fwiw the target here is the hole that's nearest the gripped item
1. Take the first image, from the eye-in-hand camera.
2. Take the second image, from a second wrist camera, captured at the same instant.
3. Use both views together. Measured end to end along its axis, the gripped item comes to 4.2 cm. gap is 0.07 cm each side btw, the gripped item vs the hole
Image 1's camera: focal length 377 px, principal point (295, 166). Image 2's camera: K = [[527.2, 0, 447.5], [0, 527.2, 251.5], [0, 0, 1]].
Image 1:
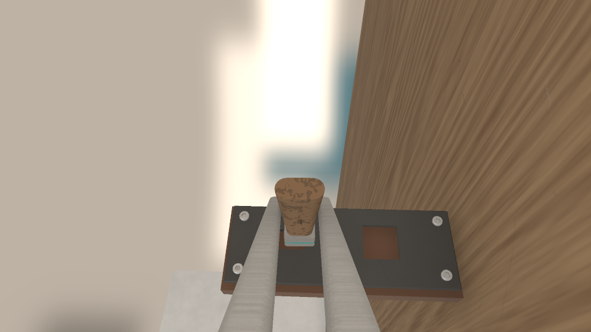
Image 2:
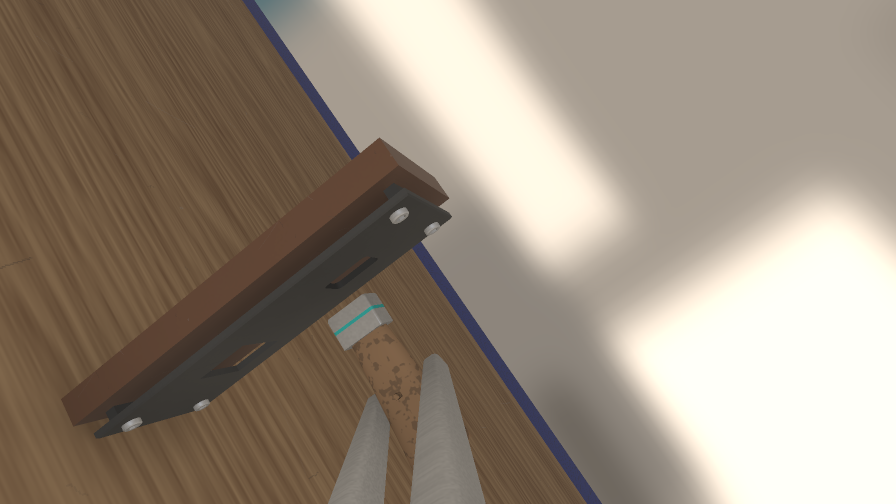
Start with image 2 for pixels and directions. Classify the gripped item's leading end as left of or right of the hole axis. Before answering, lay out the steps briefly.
Tip at (351, 306), hole at (352, 273)
Gap along the axis ≈ 7.4 mm
Pushed straight in, it lands at (336, 282)
Its miss has a component of 18.2 px left
Scale that way ≈ 4.02 px/mm
Offset = 18.2 / 4.02 = 4.5 mm
=> left
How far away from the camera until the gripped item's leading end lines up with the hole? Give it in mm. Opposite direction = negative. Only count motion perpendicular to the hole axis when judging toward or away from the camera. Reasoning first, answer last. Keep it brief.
Image 2: tip at (351, 306), hole at (352, 273)
Image 1: tip at (299, 238), hole at (290, 239)
Let g be the gap along the axis, d the offset away from image 2's camera, and s the offset to the right in image 2
s ≈ -4.5 mm
In image 2 it looks 6.9 mm out along the axis: 0.96 g + 0.29 d = 6.9
In image 1 it looks 0.2 mm out along the axis: 0.35 g + 0.82 d + 0.46 s = 0.2
Solving: g = 7.3 mm, d = -0.3 mm
=> 0.3
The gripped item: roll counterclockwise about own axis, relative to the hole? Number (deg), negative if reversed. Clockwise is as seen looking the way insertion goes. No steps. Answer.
2
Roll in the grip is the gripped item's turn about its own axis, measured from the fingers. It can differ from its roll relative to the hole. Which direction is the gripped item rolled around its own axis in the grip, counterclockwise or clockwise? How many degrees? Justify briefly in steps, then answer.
Across its tip, its midline runs from (333, 319) to (369, 293)
Square in the fingers, that would run from (333, 319) to (369, 293)
So it's rolled about 0°
=> 0°
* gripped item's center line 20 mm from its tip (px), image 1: (299, 217)
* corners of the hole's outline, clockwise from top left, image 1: (276, 229), (306, 230), (306, 249), (274, 248)
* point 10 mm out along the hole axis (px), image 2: (372, 305)
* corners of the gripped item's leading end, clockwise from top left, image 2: (326, 320), (362, 293), (374, 292), (340, 318)
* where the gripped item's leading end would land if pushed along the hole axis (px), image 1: (299, 244)
